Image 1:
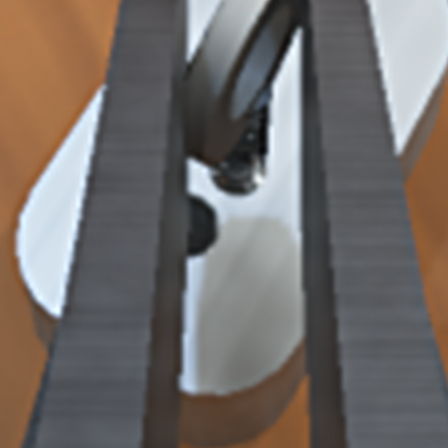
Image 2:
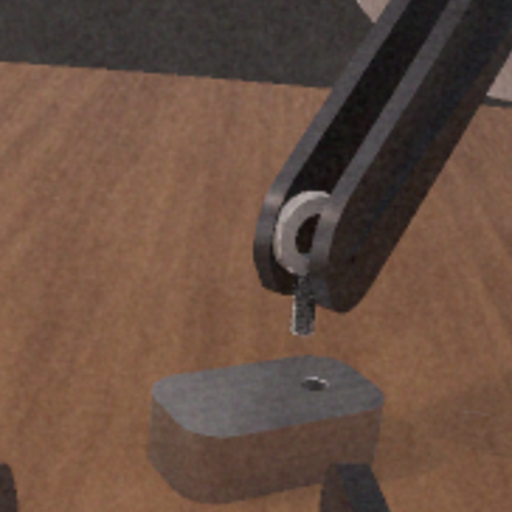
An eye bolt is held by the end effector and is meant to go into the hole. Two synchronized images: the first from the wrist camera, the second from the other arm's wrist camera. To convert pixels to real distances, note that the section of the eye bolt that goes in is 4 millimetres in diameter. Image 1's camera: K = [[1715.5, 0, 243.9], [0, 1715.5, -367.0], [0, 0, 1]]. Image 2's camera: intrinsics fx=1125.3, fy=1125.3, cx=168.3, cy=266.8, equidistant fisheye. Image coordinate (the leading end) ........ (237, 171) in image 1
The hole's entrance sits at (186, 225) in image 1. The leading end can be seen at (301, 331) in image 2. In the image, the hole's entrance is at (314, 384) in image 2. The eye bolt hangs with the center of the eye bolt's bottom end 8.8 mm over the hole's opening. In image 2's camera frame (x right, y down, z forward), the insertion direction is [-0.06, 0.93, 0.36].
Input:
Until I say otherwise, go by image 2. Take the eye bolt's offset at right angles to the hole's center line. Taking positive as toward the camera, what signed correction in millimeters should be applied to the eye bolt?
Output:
+1 mm
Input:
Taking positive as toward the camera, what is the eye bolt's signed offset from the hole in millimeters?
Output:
-1 mm
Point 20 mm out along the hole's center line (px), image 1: (182, 99)
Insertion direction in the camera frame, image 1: [-0.01, 0.66, 0.75]
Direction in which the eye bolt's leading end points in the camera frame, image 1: [-0.02, 0.66, 0.75]
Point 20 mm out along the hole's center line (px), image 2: (328, 274)
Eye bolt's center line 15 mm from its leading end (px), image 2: (310, 246)
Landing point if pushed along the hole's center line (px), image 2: (295, 378)
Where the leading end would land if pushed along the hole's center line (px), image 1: (236, 222)
